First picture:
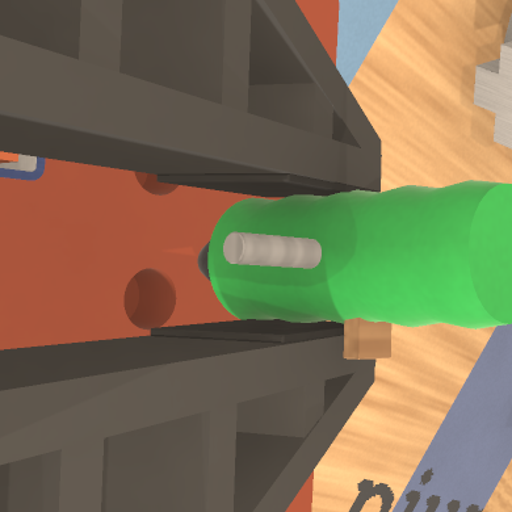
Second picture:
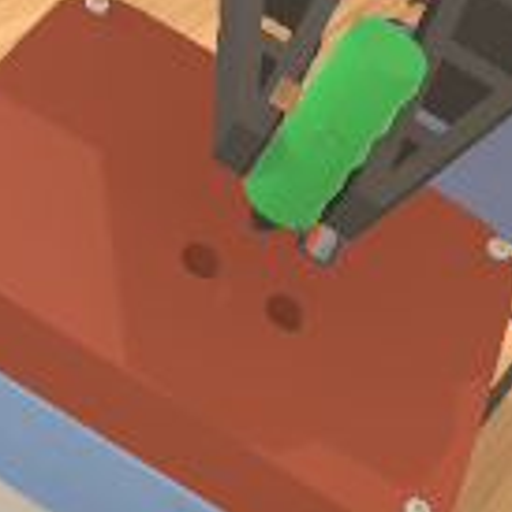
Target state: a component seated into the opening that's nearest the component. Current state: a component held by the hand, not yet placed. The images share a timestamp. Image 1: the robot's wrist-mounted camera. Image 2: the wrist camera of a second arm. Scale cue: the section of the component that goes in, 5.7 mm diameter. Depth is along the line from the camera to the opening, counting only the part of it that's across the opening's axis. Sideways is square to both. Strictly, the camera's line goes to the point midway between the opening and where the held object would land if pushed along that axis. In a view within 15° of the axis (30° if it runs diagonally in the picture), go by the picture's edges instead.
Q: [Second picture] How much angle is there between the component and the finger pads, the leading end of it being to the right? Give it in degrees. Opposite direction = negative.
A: -2.1
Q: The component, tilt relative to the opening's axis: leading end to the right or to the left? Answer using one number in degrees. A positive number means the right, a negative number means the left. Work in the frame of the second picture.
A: -2.1
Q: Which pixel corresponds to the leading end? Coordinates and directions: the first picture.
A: (211, 261)
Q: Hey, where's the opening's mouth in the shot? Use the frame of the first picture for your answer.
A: (150, 298)
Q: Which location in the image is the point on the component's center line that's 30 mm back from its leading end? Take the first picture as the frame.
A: (453, 254)
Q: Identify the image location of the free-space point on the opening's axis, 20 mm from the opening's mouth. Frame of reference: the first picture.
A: (279, 308)
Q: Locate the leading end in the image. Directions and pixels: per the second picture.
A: (260, 223)
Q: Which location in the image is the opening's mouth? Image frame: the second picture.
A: (201, 260)
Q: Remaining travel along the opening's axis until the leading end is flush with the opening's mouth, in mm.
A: 10.9 mm
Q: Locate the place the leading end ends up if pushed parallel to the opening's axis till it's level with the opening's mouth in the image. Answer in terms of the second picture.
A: (228, 271)
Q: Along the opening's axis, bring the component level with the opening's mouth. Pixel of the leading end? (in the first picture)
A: (144, 259)
